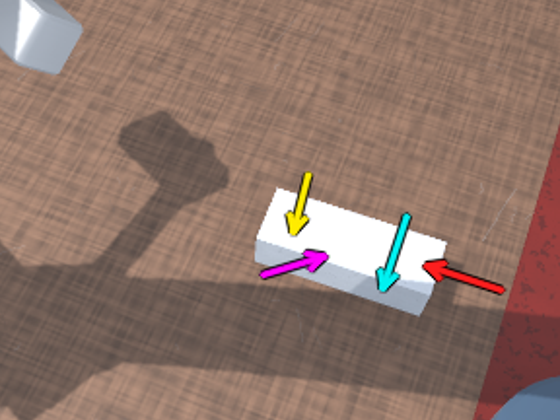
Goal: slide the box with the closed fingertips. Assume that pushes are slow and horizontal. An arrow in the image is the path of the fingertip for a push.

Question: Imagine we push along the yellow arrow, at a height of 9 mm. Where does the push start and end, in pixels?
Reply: From (308, 174) to (293, 231)

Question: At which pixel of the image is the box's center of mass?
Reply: (348, 251)

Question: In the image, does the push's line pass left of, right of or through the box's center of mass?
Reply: Left of it

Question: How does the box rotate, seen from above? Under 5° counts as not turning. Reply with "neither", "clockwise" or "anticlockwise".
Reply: anticlockwise
